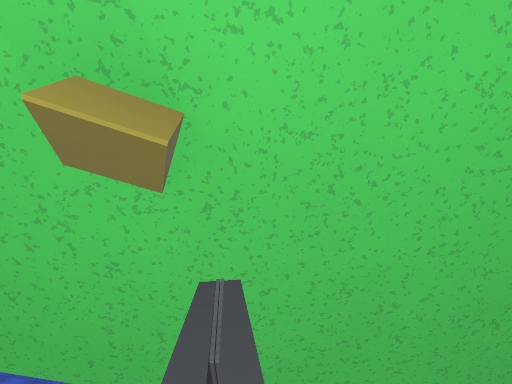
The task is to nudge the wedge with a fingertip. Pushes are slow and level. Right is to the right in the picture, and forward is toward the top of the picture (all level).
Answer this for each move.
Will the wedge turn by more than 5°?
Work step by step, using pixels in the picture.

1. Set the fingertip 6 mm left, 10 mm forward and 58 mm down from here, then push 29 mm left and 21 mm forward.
Center of mass: (116, 135)
Path: (214, 190) to (147, 151)
The line of the push goes through the center of mass.
That leaves almost no lever to turn it.
Answer: No.
